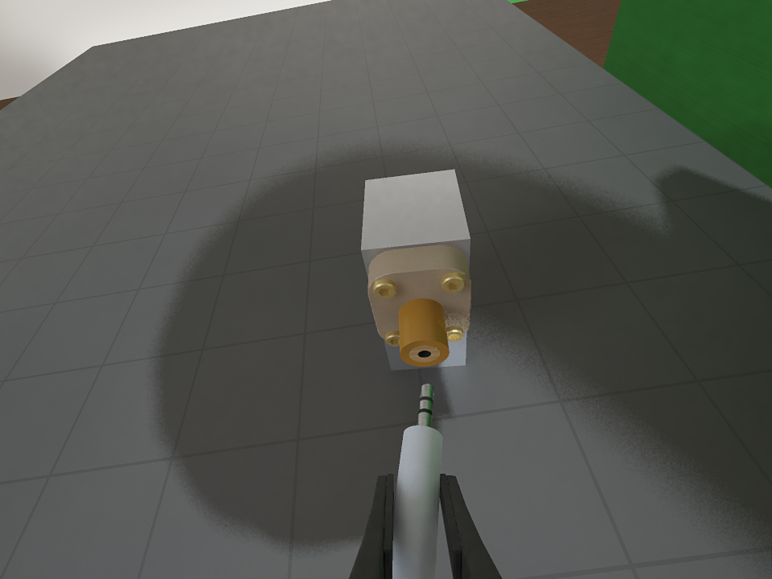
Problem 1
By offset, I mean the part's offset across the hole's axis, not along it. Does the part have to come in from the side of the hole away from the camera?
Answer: No

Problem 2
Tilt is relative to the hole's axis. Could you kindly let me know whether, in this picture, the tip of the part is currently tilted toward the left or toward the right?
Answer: The tip is tilted toward the right.

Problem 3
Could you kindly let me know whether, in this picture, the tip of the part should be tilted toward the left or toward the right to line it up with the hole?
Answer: The tip should be tilted toward the left.

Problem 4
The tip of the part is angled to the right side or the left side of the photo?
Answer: It is angled to the right side.

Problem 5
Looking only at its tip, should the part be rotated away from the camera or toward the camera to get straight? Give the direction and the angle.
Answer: Toward the camera, 8.7°

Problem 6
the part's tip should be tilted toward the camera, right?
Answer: yes

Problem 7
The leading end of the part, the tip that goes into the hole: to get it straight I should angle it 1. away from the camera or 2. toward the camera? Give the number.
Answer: 2
